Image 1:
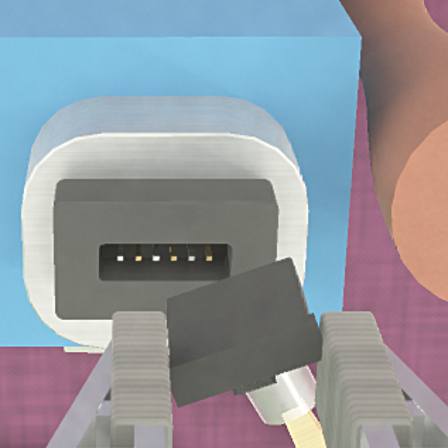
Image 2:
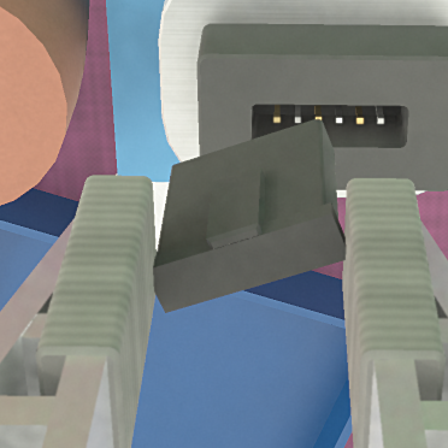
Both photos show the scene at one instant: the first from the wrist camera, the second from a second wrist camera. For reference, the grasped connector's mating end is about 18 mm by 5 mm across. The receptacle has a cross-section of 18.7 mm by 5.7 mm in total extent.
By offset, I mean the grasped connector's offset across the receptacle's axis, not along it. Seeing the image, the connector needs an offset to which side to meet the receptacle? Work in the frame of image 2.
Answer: The right
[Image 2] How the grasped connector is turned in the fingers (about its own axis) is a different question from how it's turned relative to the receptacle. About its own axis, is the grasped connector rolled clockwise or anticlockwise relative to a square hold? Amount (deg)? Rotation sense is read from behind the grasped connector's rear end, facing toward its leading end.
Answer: Anticlockwise, 21°
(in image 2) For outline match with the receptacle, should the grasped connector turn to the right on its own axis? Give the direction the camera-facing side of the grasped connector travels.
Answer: Yes
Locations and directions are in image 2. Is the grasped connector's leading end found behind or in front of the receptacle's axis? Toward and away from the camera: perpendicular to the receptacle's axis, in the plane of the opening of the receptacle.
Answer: In front
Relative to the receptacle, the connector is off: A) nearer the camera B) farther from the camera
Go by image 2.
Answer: A
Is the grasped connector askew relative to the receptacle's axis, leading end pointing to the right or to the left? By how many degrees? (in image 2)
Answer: 0°
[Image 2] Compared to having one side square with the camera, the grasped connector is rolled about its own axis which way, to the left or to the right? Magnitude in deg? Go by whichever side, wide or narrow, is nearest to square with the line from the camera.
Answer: Left, 24°
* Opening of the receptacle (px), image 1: [165, 262]
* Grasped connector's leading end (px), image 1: [233, 292]
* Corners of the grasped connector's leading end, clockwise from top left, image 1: [164, 298], [290, 255], [302, 287], [176, 329]
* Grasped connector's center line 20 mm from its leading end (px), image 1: [245, 361]
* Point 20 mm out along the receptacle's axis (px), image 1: [169, 325]
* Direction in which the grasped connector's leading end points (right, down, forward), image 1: [0.00, -0.41, 0.91]
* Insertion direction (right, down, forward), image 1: [0.00, -0.41, 0.91]
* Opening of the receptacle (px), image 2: [329, 126]
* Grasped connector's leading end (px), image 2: [252, 158]
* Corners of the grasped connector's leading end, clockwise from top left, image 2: [170, 164], [320, 116], [335, 153], [187, 199]
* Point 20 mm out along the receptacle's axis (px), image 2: [334, 217]
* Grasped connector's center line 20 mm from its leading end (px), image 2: [246, 260]
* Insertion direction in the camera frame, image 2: [0.01, -0.49, 0.87]
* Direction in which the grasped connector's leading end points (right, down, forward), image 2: [0.01, -0.49, 0.87]
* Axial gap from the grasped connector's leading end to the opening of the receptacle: 8.9 mm
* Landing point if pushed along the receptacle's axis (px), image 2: [254, 121]
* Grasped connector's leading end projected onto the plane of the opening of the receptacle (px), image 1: [228, 266]
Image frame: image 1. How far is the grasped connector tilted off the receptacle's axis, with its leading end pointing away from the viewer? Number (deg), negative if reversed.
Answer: 0
